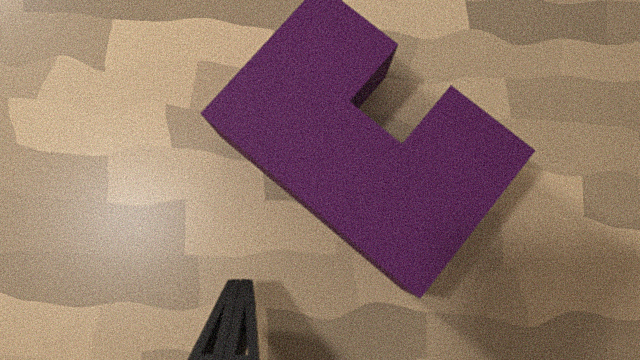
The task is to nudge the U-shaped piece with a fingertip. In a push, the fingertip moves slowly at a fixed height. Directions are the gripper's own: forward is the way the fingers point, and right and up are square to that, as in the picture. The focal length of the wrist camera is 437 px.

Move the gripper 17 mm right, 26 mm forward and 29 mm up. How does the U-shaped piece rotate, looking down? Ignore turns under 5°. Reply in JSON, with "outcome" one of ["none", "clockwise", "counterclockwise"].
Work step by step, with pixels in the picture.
The push goes from (242, 294) to (305, 156).
In the picture, it goes mostly up.
The center of mass is at (359, 146).
The push's line passes left of the center of mass.
Pushing up, left of the center of mass, turns it clockwise.
Answer: {"outcome": "clockwise"}

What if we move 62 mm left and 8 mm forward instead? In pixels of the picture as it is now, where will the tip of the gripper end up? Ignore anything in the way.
(30, 271)
